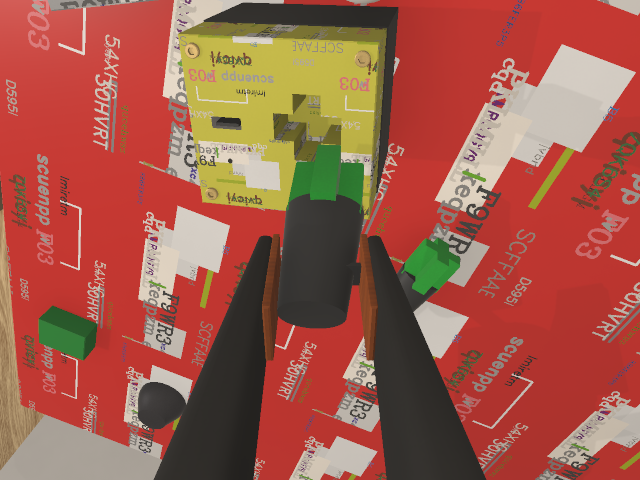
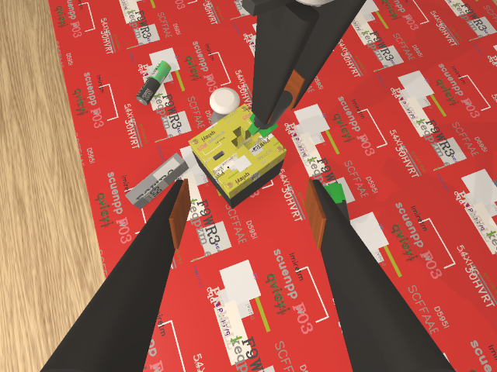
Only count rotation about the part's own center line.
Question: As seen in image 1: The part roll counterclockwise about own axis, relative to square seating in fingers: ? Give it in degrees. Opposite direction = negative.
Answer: 3

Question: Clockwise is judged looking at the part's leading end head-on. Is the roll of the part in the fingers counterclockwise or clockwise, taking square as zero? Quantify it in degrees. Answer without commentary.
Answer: clockwise, 3 deg
